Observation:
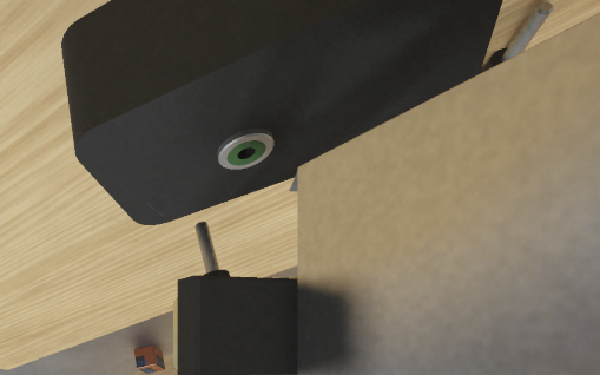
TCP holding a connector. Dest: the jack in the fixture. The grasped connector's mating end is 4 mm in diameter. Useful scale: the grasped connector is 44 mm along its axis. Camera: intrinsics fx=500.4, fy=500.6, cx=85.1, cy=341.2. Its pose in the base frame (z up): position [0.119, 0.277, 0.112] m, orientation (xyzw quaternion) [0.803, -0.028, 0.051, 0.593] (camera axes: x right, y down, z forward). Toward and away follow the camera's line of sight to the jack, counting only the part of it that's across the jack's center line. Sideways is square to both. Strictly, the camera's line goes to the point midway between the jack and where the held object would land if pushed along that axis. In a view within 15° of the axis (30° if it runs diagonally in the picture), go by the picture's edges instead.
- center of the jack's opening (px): (246, 153)
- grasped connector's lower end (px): (200, 223)
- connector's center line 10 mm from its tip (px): (208, 252)
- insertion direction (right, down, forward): [-0.12, -0.95, 0.29]
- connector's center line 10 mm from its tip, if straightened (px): (206, 252)
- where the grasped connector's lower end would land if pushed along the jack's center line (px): (199, 217)

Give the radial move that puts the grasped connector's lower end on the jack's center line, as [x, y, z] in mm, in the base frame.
[5.1, 29.7, 0.0]

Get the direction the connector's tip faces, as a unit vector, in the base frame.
[-0.04, 0.00, -1.00]

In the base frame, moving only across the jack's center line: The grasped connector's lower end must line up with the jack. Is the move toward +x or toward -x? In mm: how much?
+x, 5.1 mm

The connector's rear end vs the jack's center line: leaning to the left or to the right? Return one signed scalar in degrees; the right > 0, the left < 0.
2.2

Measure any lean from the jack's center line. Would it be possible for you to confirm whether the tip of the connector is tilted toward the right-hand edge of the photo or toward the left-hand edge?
It is tilted toward the left-hand edge.

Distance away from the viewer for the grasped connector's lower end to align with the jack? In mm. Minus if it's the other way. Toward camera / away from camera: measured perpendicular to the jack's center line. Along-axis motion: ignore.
-25.6

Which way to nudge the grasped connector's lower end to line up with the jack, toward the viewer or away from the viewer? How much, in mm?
toward, 25.6 mm
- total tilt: 2.3°
